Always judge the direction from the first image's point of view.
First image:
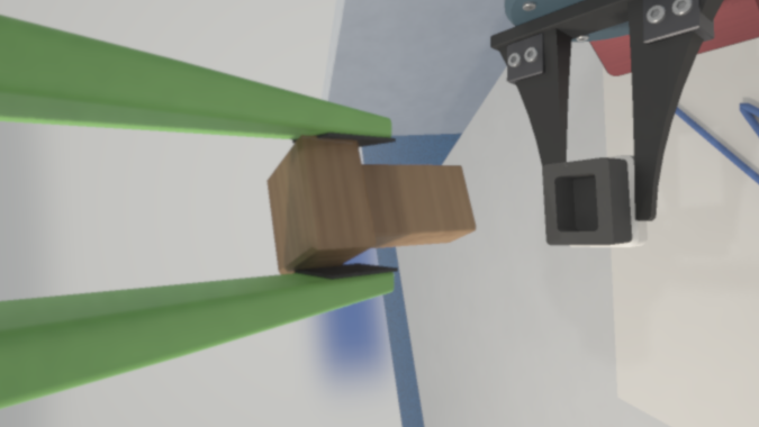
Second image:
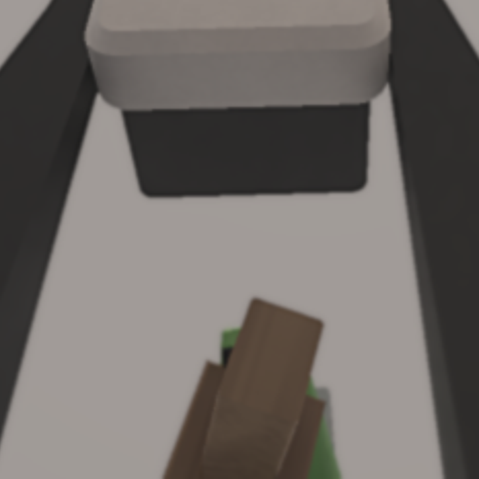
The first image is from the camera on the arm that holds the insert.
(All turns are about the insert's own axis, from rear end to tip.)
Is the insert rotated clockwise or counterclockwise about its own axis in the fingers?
counterclockwise
